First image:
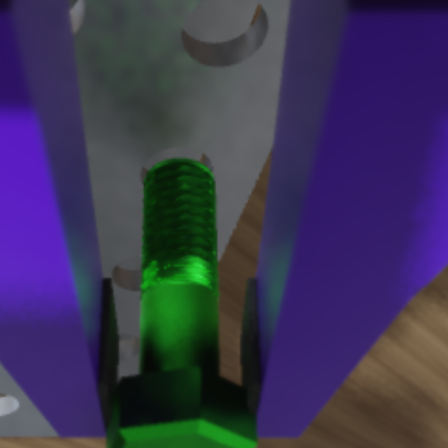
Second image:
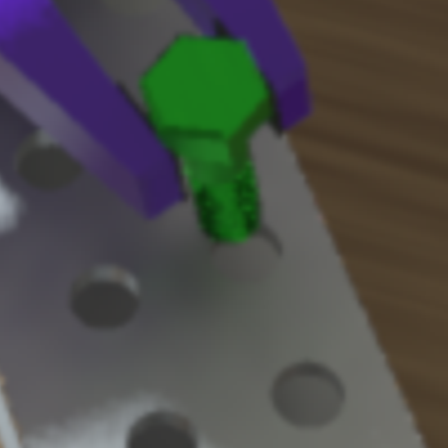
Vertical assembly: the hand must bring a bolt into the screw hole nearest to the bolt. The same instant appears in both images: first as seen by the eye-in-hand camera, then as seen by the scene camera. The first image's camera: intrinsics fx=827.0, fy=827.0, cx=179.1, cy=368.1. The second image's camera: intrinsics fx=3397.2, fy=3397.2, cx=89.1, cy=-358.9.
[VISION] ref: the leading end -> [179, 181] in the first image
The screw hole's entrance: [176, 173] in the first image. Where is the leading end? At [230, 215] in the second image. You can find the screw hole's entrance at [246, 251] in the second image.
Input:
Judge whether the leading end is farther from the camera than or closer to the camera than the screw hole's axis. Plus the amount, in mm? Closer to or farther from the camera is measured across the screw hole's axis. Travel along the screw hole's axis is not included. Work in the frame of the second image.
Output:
3.7 mm farther
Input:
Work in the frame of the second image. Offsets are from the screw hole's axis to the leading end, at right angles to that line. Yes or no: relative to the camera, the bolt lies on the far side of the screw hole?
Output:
Yes
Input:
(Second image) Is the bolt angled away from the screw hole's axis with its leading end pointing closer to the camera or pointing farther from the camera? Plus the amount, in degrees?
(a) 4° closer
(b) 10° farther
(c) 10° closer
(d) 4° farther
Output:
d
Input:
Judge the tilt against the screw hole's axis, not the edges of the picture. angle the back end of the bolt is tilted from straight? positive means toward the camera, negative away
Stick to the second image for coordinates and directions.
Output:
+4°
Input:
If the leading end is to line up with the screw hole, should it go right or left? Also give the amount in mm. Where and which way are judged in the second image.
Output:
2.9 mm right
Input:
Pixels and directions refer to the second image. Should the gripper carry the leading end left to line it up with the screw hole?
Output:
no
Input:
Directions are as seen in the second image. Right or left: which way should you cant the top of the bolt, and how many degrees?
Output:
Right, 6 degrees
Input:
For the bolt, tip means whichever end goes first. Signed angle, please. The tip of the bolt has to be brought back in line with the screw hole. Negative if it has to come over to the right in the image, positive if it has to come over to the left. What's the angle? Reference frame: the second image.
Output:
6°
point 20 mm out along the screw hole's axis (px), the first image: [191, 267]
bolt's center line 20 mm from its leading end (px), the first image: [179, 281]
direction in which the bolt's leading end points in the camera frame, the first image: [0.00, -0.87, 0.48]
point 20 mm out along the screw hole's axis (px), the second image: [247, 193]
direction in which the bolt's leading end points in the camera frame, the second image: [0.13, 0.57, 0.81]
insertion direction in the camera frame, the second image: [0.02, 0.63, 0.78]
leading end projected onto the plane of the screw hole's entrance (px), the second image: [230, 232]
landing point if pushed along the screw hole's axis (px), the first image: [175, 154]
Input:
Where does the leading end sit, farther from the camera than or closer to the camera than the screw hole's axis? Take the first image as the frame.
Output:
closer
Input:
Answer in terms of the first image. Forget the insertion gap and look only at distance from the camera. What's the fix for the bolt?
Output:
Move it away from the camera.
